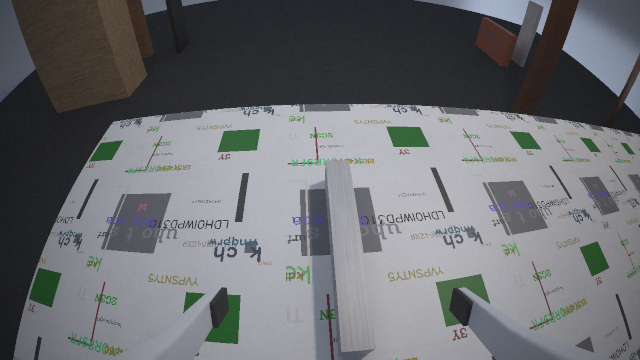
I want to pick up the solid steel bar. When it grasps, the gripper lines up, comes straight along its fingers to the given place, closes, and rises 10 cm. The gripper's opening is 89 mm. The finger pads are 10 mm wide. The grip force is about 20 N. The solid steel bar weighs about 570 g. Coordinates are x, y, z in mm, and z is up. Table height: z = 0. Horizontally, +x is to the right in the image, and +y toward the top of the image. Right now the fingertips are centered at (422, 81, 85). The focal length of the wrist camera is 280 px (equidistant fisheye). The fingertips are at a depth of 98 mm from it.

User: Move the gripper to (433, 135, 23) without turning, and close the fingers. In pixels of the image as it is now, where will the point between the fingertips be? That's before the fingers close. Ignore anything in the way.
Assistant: (348, 252)

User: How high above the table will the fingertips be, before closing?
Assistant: 23 mm

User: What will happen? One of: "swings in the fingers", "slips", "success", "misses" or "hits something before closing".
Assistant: success

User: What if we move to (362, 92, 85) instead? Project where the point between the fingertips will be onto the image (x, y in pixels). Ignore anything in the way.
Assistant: (197, 271)

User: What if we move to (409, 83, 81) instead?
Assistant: (311, 301)

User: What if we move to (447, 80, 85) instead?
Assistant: (406, 303)

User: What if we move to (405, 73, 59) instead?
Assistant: (302, 335)
